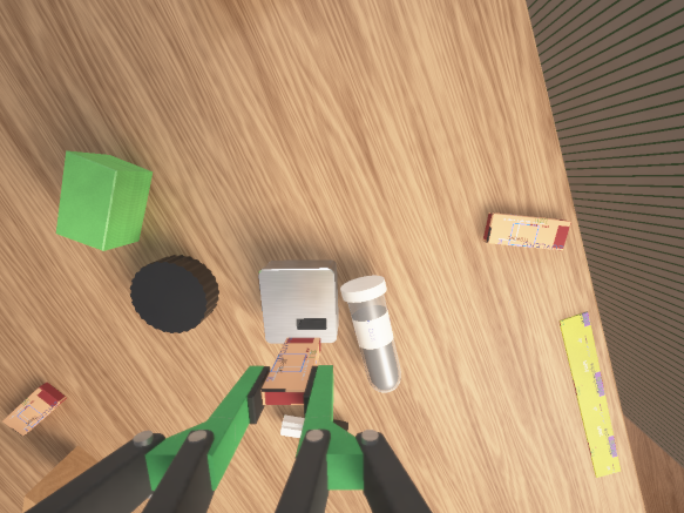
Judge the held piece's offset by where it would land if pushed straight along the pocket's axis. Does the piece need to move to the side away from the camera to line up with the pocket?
Yes

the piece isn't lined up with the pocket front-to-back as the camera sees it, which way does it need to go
back, away from the camera

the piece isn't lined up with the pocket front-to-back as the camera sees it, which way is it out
forward, toward the camera

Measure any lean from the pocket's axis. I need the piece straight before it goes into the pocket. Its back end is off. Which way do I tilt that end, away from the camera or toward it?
Away from the camera.
